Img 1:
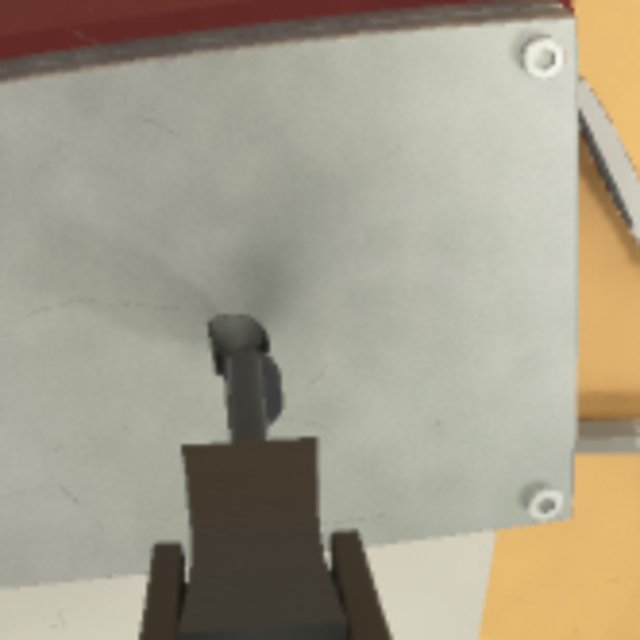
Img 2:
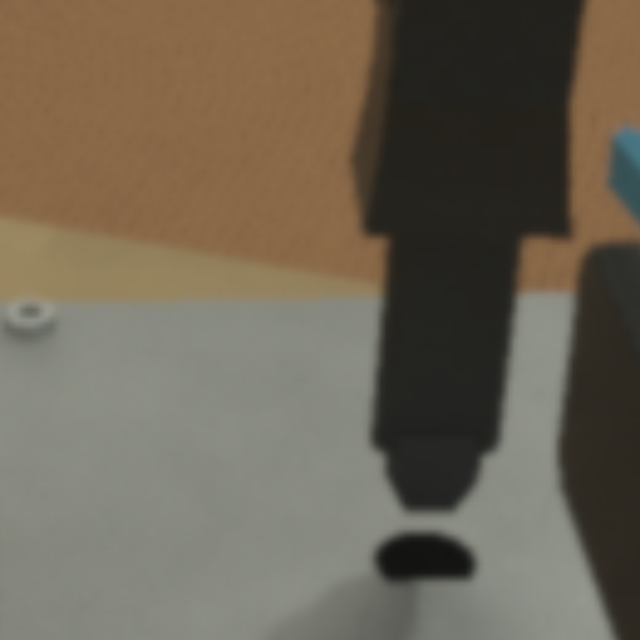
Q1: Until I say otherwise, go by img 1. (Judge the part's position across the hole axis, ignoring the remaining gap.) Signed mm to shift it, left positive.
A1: 1.6 mm

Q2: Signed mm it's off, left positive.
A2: -1.6 mm

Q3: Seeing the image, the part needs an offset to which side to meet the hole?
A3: The left
